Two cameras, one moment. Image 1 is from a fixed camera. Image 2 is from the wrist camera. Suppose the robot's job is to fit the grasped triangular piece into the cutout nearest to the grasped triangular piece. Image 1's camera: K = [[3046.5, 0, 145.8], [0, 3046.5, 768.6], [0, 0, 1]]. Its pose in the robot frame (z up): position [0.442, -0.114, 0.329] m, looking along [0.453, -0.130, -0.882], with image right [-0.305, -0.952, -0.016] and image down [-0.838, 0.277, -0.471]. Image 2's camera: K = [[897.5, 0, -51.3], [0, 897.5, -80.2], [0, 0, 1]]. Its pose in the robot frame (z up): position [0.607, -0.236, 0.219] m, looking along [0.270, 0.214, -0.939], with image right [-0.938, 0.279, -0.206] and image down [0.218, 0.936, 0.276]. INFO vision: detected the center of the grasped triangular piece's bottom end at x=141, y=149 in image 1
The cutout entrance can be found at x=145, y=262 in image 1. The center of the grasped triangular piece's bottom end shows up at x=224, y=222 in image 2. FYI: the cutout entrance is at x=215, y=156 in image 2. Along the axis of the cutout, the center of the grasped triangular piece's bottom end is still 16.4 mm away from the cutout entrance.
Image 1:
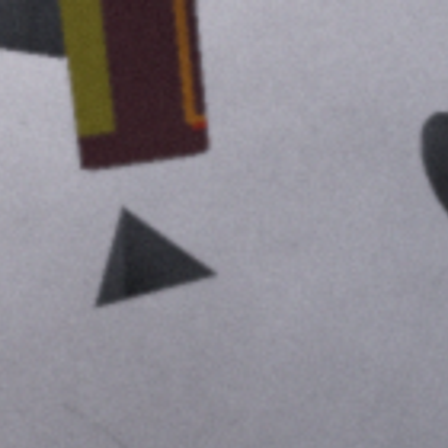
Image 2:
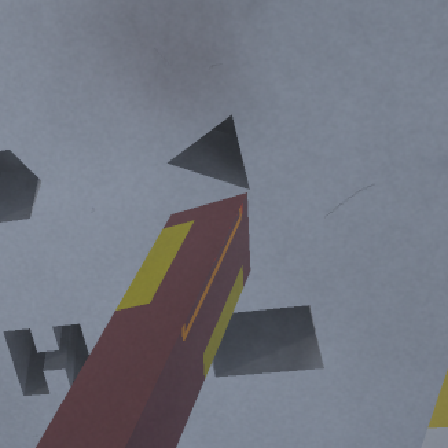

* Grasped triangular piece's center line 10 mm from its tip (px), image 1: x=130, y=49
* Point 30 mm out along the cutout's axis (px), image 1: x=139, y=47
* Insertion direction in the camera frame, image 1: [0.02, 0.47, 0.88]
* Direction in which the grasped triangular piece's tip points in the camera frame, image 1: [0.10, 0.74, 0.67]
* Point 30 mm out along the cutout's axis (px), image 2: x=235, y=292
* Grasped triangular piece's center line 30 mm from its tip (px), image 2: x=141, y=390
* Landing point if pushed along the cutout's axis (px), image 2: x=214, y=156
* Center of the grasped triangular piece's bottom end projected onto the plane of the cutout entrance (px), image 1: x=144, y=261
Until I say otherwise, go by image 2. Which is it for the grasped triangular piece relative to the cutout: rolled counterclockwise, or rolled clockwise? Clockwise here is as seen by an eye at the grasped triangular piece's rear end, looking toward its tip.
Clockwise
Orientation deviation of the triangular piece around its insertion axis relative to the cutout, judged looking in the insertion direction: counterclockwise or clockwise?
clockwise
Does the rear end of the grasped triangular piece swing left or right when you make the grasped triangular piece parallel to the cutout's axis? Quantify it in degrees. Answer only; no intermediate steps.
Right, 20.4 degrees
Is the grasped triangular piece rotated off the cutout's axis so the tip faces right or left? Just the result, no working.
Right
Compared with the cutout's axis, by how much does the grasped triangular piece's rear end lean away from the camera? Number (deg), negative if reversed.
0.3
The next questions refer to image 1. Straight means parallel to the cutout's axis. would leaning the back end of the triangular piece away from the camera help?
no
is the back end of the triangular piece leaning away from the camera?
yes
